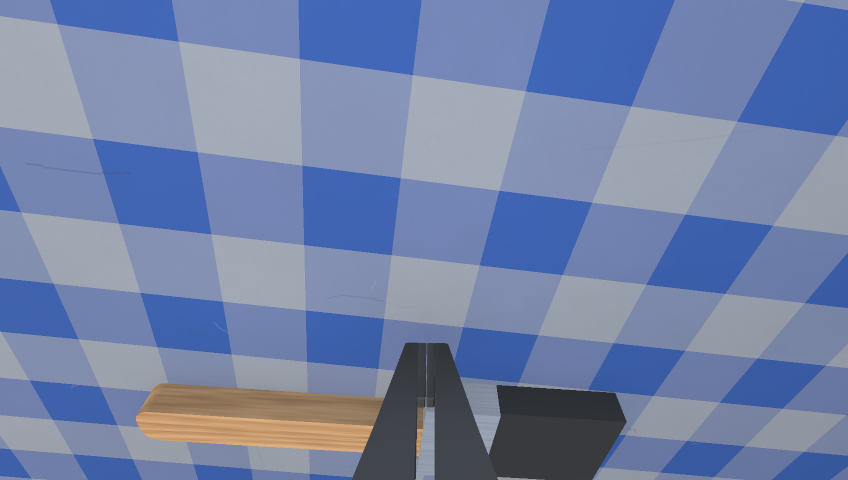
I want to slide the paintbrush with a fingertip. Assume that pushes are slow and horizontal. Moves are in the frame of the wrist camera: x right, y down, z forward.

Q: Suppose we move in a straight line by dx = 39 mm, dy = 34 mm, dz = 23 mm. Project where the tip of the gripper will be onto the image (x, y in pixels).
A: [527, 421]

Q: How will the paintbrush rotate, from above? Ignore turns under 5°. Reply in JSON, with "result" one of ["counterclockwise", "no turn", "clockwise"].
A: {"result": "clockwise"}
